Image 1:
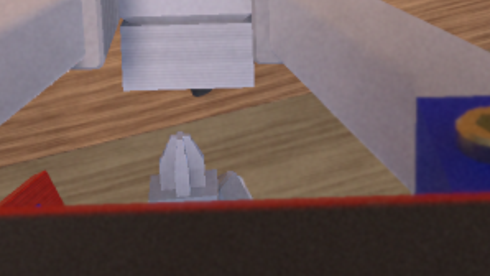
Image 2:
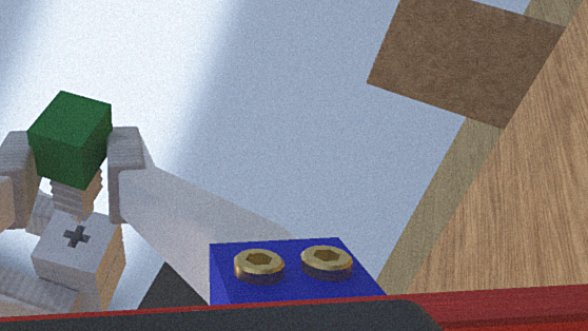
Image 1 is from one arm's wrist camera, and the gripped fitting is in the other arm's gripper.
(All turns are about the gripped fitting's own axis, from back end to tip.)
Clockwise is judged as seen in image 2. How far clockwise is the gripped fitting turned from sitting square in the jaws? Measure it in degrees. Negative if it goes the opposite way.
26
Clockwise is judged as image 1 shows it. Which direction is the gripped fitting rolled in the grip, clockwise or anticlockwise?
anticlockwise
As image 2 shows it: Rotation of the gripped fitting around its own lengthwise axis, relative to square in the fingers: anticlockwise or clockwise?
clockwise
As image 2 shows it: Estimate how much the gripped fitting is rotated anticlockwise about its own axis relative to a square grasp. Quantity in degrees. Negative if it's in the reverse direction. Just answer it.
-26
